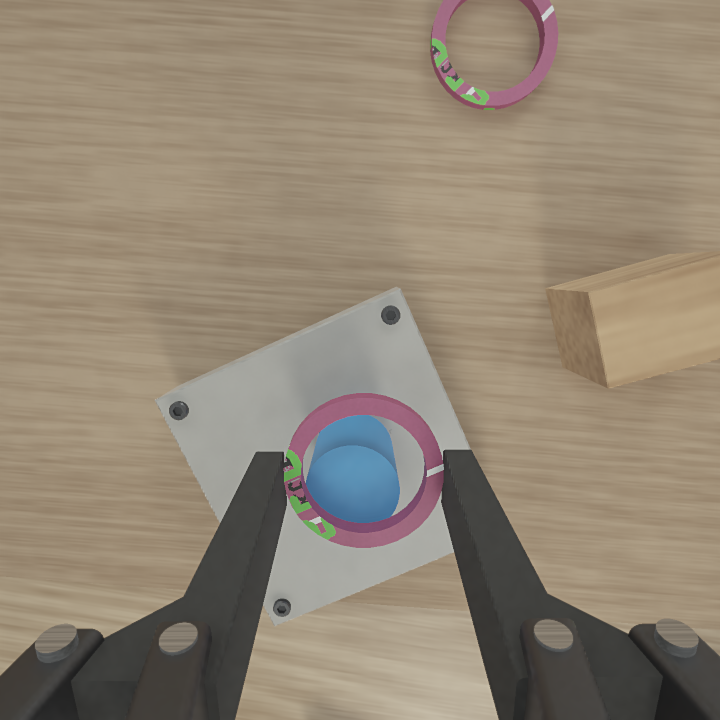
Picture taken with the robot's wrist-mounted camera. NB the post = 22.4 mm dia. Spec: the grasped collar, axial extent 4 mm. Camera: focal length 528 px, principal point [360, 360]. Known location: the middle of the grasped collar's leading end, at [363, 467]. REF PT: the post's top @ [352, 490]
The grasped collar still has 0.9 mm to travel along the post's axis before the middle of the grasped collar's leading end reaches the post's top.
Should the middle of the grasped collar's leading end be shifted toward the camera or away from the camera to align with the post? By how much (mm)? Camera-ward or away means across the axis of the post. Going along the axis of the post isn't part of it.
away, 6 mm
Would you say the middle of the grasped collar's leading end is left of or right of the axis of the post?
right
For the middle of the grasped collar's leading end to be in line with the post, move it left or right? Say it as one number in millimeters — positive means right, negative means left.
-3
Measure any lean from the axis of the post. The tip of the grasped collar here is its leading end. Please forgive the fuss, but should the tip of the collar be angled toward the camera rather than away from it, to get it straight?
No
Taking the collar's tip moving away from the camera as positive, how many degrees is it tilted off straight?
-2°
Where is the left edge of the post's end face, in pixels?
[305, 490]
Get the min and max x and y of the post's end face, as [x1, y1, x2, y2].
[305, 445, 399, 535]
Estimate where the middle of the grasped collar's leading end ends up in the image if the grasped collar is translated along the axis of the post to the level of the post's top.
[363, 465]
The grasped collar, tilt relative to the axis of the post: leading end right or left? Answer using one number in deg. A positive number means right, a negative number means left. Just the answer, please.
-1
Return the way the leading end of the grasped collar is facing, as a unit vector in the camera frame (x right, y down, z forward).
[-0.01, -0.20, 0.98]
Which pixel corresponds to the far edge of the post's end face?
[351, 535]
